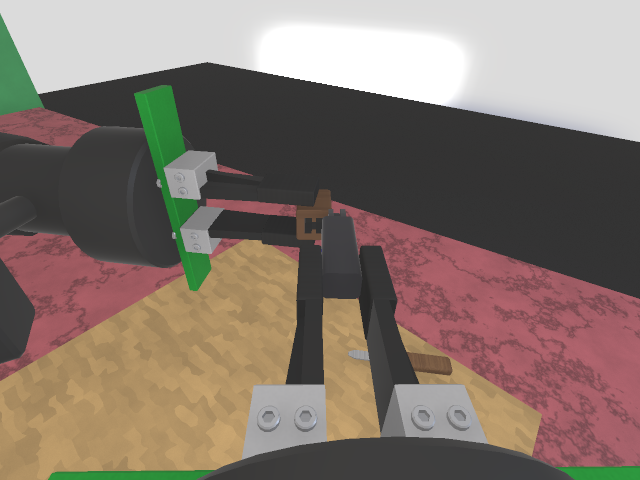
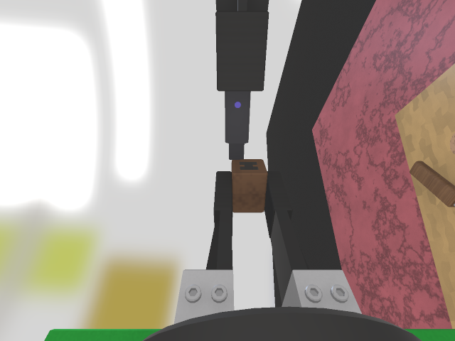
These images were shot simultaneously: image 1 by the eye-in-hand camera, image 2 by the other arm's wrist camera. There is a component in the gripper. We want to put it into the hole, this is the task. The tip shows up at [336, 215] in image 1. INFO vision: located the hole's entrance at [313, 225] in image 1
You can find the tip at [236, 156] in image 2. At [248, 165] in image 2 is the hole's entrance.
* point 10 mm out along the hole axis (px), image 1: [313, 236]
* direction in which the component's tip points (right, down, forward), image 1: [0.01, -0.57, 0.82]
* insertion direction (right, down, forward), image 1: [-0.01, -0.57, 0.82]
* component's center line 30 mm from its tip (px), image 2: [237, 107]
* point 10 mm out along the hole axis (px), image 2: [249, 149]
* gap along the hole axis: 0 mm
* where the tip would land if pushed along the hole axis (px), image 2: [236, 157]
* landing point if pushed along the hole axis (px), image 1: [336, 215]

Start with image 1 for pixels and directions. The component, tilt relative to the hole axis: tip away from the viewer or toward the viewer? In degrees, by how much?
0 degrees

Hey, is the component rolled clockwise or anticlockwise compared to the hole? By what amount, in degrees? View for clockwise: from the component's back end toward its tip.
0 degrees

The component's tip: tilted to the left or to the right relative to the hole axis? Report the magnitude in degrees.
right, 1 degree

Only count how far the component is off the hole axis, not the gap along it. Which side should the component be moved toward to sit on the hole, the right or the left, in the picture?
left

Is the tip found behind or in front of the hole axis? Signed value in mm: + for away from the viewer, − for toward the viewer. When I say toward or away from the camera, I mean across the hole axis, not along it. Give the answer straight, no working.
-6

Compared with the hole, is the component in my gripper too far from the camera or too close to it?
It's too close to the camera.
